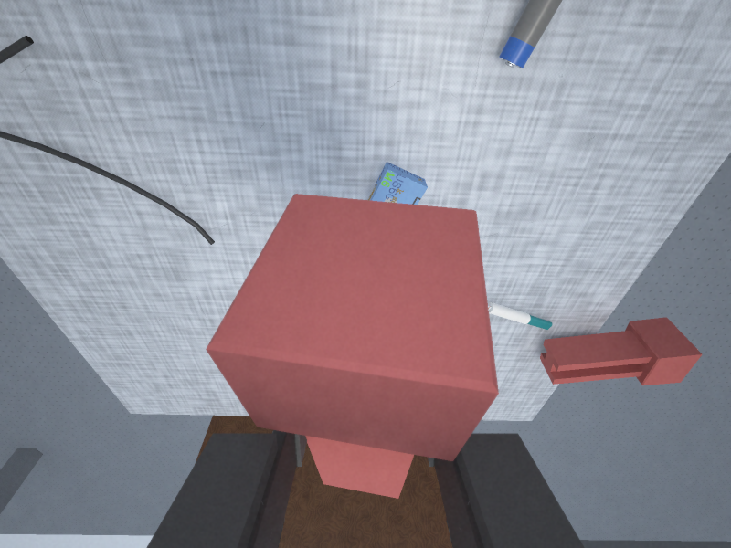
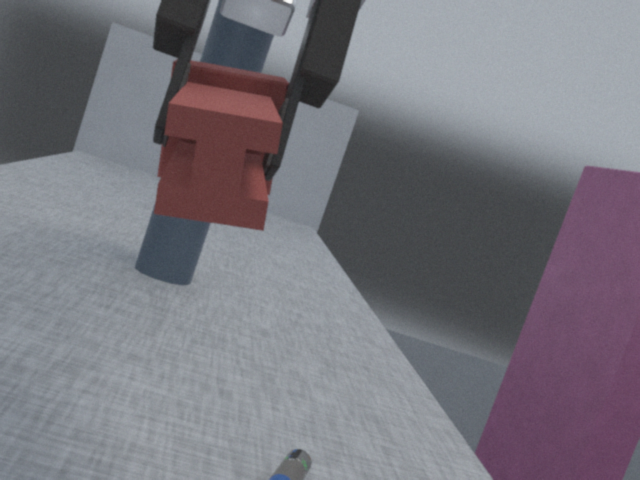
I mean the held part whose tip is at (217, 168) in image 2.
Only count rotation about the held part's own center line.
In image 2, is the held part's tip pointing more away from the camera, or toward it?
Toward

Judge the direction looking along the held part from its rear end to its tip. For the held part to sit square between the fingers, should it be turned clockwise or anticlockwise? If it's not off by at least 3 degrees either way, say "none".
Anticlockwise
